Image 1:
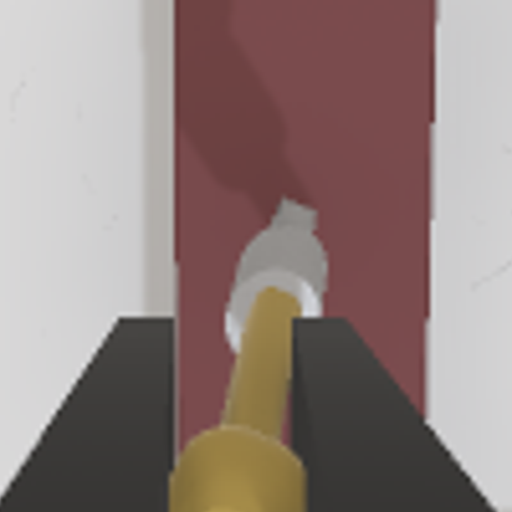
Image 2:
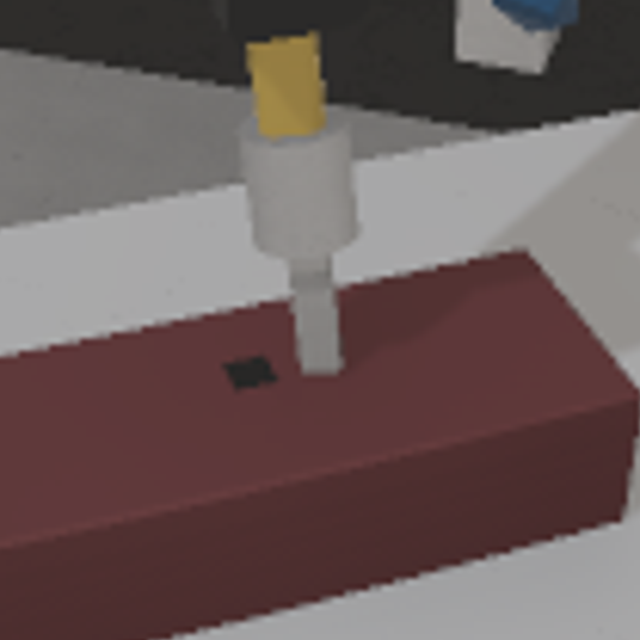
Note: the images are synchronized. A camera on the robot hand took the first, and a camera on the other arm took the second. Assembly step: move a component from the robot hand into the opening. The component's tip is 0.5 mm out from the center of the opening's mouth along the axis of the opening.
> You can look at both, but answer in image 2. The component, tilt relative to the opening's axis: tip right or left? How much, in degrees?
Right, 7°

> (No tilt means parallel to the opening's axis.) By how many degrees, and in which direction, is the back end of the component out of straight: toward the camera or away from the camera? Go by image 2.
5°, away from the camera

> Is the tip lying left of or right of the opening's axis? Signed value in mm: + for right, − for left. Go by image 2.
7

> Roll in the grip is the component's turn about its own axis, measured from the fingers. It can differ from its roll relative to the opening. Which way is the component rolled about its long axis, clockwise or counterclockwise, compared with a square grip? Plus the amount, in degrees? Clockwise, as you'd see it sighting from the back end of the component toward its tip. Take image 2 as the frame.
Can't tell exactly from this view: probably between 49° clockwise and 15° clockwise. I'd look again from closer, or from another side.

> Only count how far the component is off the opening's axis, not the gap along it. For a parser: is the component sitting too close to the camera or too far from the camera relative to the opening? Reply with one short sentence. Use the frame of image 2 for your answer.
It is too far from the camera.

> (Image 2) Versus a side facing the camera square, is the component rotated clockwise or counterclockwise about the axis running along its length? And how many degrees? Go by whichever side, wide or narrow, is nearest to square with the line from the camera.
Unclear from this view: probably between 20° clockwise and 38° counterclockwise. I'd look again from closer, or from another side.

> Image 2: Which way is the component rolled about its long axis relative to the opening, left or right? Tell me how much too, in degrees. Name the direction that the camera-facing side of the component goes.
Unclear from this view: probably between 31° left and 3° right. A closer look or another angle would help.
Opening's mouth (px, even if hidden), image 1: (280, 282)
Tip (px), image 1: (292, 220)
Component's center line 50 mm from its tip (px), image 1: (243, 459)
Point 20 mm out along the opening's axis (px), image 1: (288, 350)
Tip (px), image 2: (321, 361)
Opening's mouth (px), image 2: (250, 372)
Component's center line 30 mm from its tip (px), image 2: (284, 64)
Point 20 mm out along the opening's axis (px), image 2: (249, 189)
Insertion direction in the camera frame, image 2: [0.01, 0.83, 0.56]
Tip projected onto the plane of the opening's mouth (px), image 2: (321, 365)
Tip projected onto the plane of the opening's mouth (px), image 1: (292, 218)
